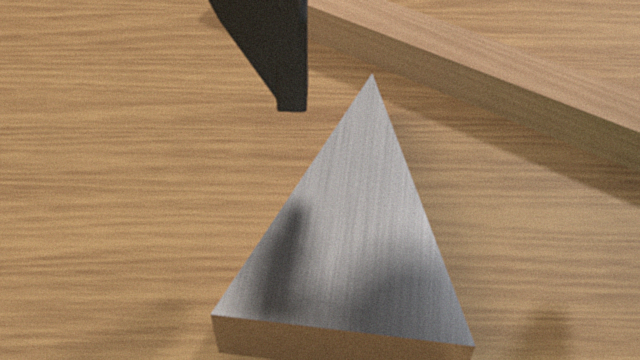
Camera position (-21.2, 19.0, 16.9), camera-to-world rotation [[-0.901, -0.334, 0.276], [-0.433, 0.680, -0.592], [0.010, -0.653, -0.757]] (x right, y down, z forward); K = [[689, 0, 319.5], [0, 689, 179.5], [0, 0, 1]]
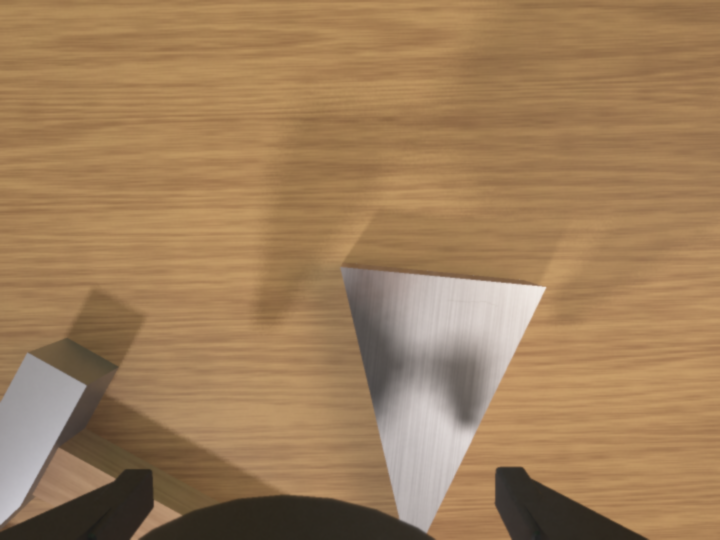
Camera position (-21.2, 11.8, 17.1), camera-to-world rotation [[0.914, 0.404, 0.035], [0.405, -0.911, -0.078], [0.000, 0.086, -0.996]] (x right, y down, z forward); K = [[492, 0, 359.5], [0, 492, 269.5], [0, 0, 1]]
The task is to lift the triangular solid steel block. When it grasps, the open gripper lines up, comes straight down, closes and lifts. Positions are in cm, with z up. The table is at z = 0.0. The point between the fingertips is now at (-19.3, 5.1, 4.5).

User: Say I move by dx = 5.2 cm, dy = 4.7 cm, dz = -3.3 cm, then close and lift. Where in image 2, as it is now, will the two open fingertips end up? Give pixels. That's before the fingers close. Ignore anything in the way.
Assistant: (395, 373) and (671, 372)

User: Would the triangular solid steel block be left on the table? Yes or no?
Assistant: Yes

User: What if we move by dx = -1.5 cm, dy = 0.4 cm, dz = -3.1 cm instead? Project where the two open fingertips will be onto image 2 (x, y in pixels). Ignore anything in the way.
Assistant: (154, 411) and (432, 409)

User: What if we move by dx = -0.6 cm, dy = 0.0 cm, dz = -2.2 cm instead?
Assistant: (166, 444) and (459, 443)

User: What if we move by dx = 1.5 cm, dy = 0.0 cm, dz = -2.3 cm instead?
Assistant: (228, 467) and (516, 466)

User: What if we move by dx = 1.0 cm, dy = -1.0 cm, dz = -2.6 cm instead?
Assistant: (206, 486) and (488, 484)

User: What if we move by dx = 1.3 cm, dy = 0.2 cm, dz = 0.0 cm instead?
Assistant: (202, 501) and (542, 499)
